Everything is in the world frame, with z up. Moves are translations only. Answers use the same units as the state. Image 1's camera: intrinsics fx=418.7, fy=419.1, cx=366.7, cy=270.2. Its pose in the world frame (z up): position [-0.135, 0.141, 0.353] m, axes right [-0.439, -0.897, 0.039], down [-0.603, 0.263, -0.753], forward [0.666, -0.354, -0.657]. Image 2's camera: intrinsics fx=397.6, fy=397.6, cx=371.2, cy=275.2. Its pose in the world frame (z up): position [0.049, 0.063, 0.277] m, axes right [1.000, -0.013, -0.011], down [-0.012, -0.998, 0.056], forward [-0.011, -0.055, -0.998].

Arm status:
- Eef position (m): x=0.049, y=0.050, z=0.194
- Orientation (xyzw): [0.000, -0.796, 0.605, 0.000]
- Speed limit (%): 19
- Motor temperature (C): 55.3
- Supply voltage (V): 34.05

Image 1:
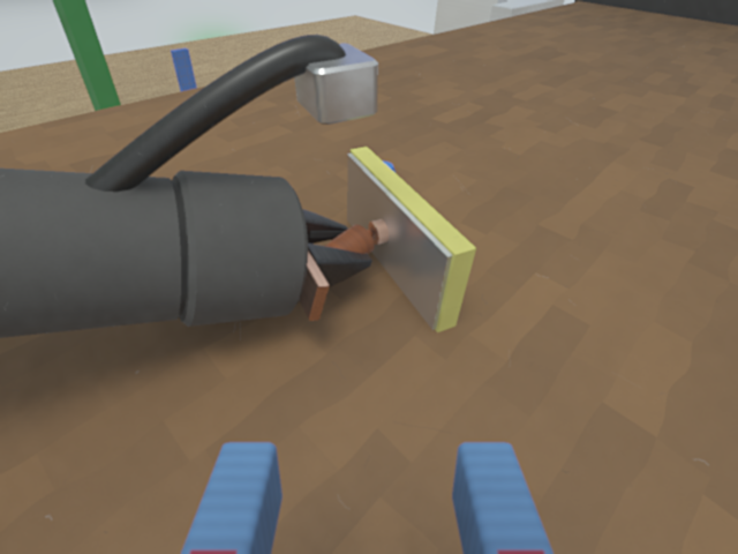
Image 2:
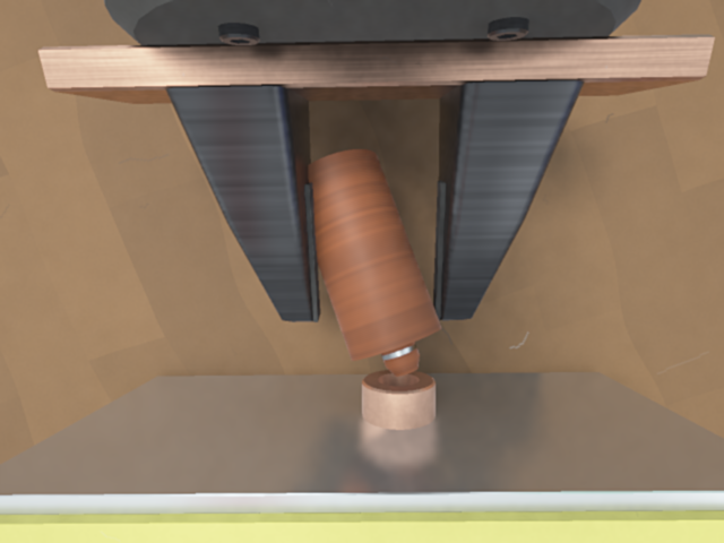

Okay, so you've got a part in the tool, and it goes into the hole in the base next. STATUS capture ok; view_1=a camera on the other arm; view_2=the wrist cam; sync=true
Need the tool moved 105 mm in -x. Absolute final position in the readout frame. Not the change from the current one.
x=-0.056, y=0.050, z=0.194
